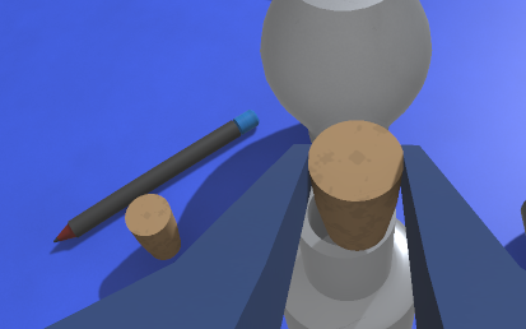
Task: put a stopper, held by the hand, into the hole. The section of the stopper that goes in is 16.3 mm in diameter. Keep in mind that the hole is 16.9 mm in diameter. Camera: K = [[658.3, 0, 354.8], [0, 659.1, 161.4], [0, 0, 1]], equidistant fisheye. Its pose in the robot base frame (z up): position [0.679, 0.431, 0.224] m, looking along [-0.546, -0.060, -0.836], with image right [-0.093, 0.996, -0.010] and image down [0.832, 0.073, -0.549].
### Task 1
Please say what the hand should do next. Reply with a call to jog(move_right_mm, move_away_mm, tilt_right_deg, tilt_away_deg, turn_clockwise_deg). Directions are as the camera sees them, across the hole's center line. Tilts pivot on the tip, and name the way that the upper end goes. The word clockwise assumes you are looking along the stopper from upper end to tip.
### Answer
jog(-2.5, 6.2, 0, 0, 0)

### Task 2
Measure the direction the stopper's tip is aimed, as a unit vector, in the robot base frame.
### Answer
[-0.01, 0.00, -1.00]

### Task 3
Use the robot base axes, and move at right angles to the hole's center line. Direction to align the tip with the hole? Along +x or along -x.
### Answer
-x

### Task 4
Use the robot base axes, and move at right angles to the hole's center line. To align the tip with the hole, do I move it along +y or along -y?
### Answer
-y

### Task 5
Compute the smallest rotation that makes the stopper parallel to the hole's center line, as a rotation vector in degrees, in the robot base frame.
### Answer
[0, 0, 0]
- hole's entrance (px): [345, 212]
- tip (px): [356, 222]
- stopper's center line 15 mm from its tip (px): [356, 186]
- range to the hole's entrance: 14.7 cm
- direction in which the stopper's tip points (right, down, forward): [0.01, 0.54, 0.84]
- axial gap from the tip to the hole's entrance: 6.5 mm
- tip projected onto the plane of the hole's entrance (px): [357, 236]
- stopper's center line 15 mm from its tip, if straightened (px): [356, 185]
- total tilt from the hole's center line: 0°
